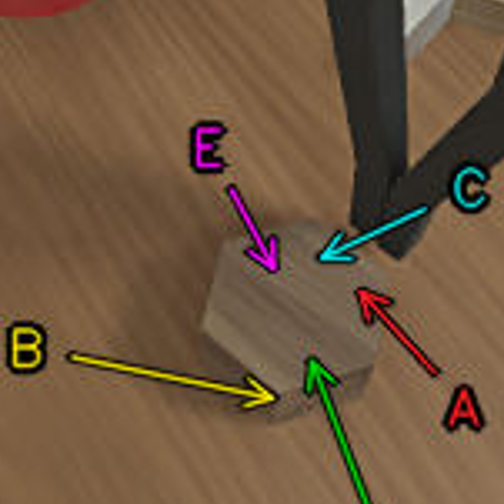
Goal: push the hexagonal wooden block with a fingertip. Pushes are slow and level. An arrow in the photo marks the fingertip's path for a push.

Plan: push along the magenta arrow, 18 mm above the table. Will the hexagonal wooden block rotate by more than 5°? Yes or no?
No
